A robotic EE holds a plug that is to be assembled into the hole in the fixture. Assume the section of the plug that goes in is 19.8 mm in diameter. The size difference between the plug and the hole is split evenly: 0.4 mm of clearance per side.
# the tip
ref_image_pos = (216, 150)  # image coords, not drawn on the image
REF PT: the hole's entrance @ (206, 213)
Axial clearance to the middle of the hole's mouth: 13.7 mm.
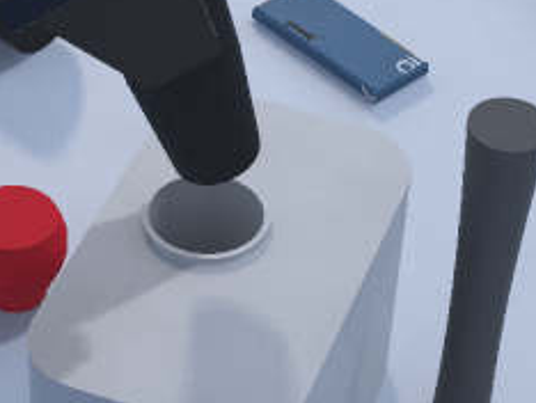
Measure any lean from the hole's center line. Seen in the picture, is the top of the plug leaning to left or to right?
left

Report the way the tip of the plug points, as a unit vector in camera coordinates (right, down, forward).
[0.23, 0.59, 0.78]

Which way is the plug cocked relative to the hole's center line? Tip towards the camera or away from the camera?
away

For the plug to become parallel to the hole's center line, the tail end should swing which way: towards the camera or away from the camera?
away

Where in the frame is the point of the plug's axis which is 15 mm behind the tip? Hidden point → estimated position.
(193, 90)

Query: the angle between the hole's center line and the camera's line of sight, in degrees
47 degrees

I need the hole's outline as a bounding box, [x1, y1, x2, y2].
[147, 174, 264, 253]

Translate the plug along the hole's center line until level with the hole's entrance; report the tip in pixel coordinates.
(214, 209)

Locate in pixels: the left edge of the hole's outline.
(147, 211)

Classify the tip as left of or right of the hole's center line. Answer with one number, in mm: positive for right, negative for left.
1.4

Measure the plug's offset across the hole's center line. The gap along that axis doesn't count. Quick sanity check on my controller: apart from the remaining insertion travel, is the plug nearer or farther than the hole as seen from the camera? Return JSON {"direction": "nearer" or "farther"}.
{"direction": "farther"}

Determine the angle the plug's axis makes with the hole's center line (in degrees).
17 degrees
